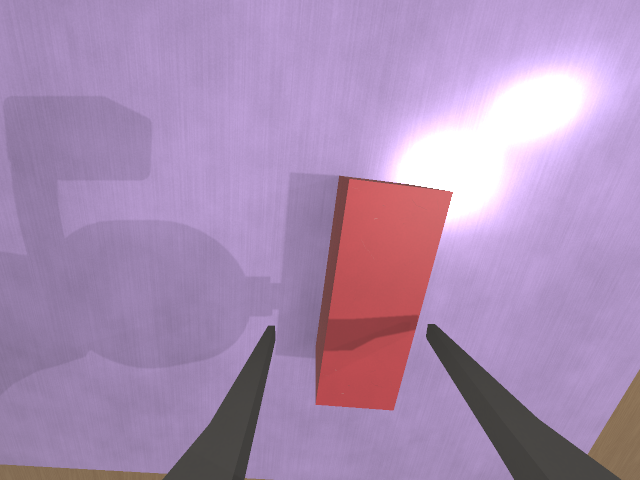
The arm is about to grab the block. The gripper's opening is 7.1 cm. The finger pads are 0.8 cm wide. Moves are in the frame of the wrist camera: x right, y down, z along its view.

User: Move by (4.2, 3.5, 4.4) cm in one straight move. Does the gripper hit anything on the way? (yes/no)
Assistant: yes

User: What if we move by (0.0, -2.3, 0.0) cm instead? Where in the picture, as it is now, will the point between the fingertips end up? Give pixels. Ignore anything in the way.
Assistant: (351, 282)

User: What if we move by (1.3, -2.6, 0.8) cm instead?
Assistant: (375, 273)
